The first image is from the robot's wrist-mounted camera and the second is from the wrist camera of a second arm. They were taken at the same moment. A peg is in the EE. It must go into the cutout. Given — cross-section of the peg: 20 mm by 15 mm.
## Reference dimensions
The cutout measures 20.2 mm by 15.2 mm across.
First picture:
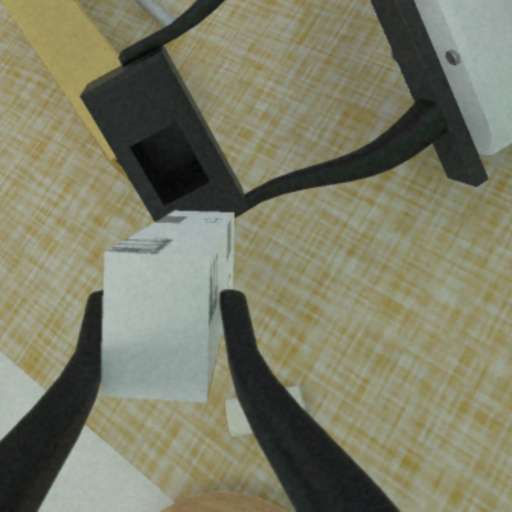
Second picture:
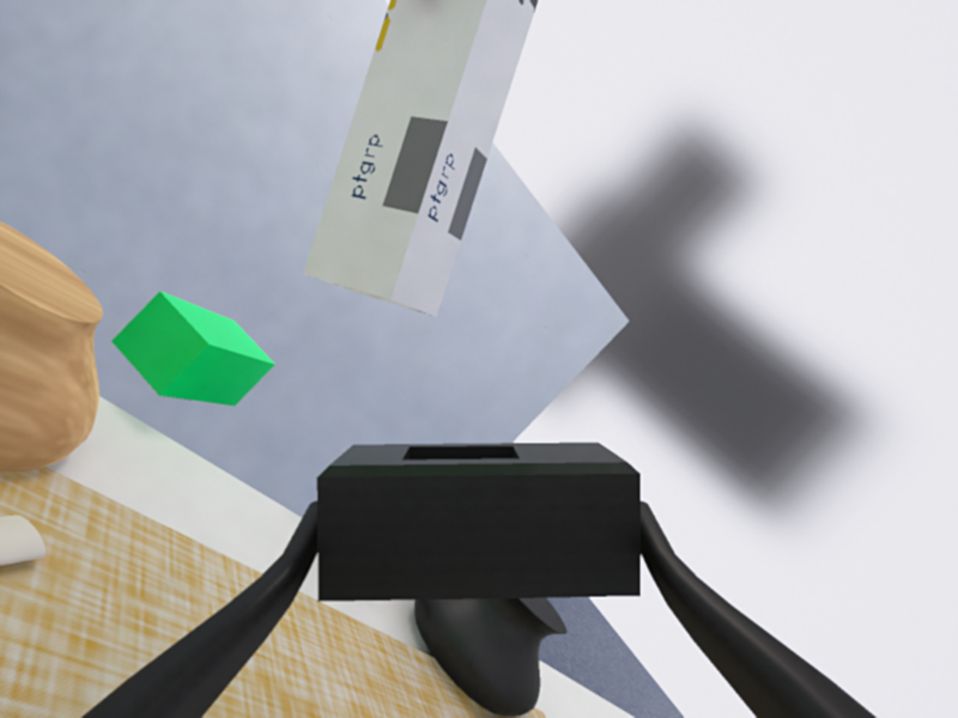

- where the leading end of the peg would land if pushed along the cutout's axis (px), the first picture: (198, 210)
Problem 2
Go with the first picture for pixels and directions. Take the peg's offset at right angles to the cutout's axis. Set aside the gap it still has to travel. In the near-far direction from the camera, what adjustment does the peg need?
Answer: Move it nearer the camera.
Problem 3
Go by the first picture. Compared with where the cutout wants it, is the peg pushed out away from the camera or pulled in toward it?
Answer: Pushed out
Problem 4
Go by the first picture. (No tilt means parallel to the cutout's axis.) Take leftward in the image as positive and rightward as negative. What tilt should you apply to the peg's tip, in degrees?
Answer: 7°
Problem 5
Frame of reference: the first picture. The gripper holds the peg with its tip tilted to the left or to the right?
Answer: The tip is tilted to the right.
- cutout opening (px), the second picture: (461, 452)
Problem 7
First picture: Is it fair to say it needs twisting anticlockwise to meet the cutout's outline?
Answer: Yes
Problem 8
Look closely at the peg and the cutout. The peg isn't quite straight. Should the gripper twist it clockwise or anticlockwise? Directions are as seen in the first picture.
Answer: anticlockwise
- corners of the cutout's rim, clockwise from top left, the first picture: (129, 147), (176, 121), (210, 181), (164, 206)
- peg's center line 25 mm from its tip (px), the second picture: (413, 164)
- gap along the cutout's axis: 28.8 mm
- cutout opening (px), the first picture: (170, 164)
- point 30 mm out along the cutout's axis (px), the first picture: (170, 201)
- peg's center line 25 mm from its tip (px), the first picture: (192, 268)
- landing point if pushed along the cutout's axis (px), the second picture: (372, 453)
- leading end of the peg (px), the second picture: (371, 295)
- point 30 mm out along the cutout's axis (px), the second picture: (460, 288)
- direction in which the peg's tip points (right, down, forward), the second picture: [-0.31, 0.95, 0.01]
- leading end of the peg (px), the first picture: (203, 252)
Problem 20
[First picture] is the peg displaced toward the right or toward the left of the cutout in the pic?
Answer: toward the right
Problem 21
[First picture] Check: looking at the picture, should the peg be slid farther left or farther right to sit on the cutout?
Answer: Farther left
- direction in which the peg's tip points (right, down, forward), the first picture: [0.11, 0.04, 0.99]
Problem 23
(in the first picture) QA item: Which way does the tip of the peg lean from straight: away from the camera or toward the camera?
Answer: The tip leans 17° away from the camera.
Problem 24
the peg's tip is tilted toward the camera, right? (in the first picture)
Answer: no
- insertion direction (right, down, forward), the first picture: [-0.03, -0.24, 0.97]
